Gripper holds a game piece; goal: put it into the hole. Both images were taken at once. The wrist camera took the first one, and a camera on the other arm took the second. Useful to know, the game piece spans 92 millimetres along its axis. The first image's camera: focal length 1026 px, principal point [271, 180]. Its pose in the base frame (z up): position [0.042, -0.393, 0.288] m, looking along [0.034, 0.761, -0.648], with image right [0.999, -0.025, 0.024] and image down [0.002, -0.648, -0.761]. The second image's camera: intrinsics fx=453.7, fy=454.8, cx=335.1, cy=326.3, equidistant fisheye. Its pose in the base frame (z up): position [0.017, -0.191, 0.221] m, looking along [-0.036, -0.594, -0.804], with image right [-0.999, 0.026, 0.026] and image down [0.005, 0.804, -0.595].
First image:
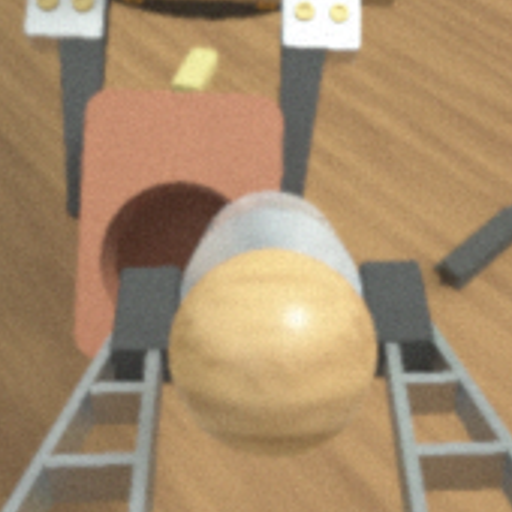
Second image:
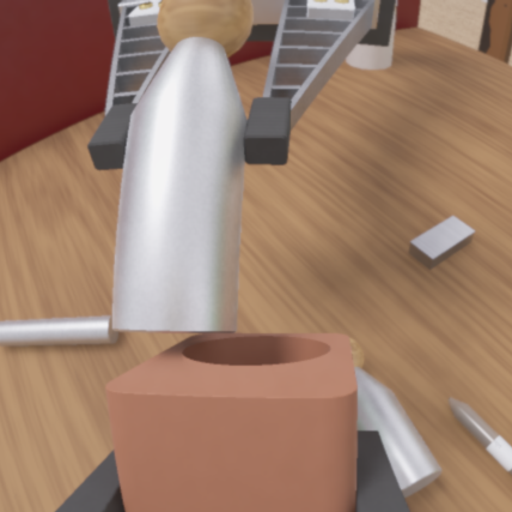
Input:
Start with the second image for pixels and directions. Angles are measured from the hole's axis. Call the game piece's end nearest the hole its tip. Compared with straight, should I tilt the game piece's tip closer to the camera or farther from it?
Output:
Farther from the camera.
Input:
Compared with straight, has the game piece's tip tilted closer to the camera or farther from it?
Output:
Closer to the camera.
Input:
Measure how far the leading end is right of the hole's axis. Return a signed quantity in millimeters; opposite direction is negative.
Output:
-18
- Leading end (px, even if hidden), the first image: [270, 261]
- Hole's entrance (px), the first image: [178, 260]
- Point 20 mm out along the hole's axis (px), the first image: [172, 259]
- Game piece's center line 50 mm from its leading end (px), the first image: [271, 306]
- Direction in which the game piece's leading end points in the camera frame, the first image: [-0.01, -0.06, 1.00]
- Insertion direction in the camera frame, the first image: [-0.03, 0.08, 1.00]
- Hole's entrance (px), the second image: [256, 348]
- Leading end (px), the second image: [174, 331]
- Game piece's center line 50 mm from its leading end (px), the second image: [189, 117]
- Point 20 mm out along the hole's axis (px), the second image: [254, 254]
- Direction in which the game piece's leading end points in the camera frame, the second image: [-0.02, 1.00, 0.01]
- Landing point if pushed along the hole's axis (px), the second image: [175, 348]
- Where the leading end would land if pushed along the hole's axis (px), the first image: [269, 261]
